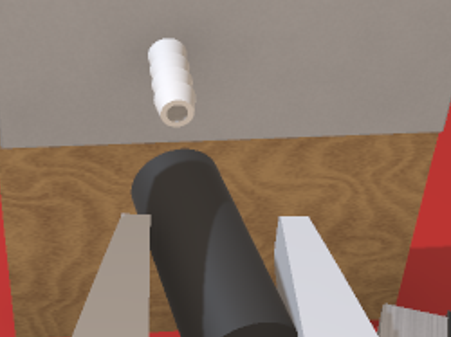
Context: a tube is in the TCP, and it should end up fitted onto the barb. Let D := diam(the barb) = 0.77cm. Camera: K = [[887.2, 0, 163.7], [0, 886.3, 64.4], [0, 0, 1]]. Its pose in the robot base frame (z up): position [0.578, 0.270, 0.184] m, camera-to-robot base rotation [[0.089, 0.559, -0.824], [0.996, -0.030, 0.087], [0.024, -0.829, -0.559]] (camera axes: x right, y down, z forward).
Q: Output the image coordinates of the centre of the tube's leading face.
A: [174, 183]
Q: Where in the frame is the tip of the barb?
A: [177, 113]
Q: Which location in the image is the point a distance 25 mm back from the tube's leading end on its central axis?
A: [228, 312]
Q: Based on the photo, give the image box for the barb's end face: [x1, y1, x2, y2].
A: [160, 100, 193, 126]
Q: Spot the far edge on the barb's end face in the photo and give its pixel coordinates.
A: [179, 126]
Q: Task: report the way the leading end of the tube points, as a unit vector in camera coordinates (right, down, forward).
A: [-0.26, -0.54, 0.80]
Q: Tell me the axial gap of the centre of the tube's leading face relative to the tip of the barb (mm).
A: 27.0 mm
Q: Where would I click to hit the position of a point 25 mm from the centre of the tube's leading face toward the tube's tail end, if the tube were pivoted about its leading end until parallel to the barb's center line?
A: [194, 318]
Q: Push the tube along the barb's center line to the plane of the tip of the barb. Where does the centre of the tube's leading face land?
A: [159, 78]
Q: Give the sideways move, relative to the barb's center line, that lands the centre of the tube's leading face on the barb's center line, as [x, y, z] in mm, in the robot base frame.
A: [0.0, 3.4, -7.7]
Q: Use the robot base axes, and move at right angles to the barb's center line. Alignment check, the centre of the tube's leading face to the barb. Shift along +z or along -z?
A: -z
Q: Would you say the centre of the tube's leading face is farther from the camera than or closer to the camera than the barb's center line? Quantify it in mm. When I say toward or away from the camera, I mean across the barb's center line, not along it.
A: closer, 8.1 mm
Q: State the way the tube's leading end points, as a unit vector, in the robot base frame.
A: [-0.98, -0.17, -0.01]
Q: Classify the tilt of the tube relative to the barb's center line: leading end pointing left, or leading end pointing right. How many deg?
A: left, 10°
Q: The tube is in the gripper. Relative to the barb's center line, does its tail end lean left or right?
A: right
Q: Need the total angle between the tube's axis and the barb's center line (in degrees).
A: 10°
